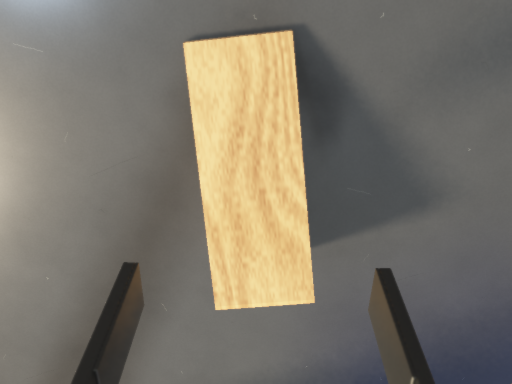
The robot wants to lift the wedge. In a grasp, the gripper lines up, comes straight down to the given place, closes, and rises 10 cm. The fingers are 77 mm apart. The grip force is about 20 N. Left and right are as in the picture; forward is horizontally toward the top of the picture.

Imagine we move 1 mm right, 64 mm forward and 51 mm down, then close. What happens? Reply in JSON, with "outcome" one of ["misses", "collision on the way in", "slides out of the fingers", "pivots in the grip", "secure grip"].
{"outcome": "misses"}

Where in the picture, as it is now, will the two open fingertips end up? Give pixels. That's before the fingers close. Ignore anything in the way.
(156, 55) and (367, 60)

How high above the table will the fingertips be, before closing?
19 mm

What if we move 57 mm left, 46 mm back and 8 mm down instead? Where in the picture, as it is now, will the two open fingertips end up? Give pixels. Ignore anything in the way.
(19, 358) and (211, 363)

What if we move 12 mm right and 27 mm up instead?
(162, 347) and (434, 354)

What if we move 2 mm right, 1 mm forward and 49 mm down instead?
(173, 208) and (353, 211)

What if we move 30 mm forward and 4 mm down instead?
(133, 200) and (380, 205)

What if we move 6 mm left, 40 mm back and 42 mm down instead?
(160, 292) and (328, 296)
